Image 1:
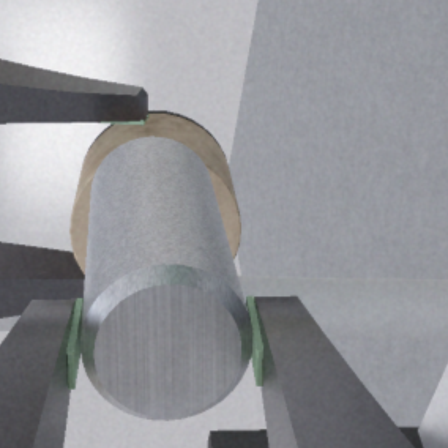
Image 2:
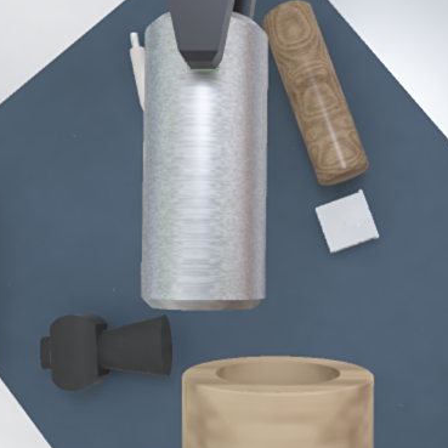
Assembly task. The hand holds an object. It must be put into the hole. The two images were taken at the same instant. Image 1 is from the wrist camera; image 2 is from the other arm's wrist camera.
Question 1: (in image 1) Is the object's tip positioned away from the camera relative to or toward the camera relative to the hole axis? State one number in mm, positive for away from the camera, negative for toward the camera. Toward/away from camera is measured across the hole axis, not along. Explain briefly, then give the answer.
Image 1: tip at (151, 190), hole at (155, 231)
Image 2: tip at (203, 307), hole at (278, 372)
Let g be the gap along the axis, d the offset away from image 1's camera, and s the offset to the right in image 1
s ≈ -0.8 mm
In image 1 it looks -8.1 mm out along the axis: 0.43 g + 0.9 d = -8.1
In image 2 it looks 12.9 mm out along the axis: 0.98 g - 0.01 d + 0.19 s = 12.9
Solving: g = 13.2 mm, d = -15.3 mm
=> -15.3
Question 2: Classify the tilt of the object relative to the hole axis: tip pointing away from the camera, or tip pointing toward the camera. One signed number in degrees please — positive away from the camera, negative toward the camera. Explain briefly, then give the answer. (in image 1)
If it were straight, the object would be seen about 23° from end-on
It's seen about 23° from end-on
Its rear end leans 23 - 23 = 0°
=> 0
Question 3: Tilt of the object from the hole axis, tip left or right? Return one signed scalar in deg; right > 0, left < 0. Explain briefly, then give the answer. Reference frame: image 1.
Tip at (151, 190)
50 mm back along its center line: (165, 324)
If it were straight, that would be at (151, 323)
The difference has a component of 13.9 px right
At about 6.68 px/mm, that's 13.9 / 6.68 = 2.1 mm
Its rear end leans asin(2.1 / 50) = 2° that way, so its tip points left
=> -2
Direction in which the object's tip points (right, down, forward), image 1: [-0.06, -0.20, 0.98]
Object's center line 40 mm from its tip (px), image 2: (206, 111)
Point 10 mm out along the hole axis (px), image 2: (278, 323)
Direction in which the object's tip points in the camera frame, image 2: [-0.01, 1.00, -0.02]
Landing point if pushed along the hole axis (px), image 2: (203, 372)
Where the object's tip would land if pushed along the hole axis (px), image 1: (151, 167)
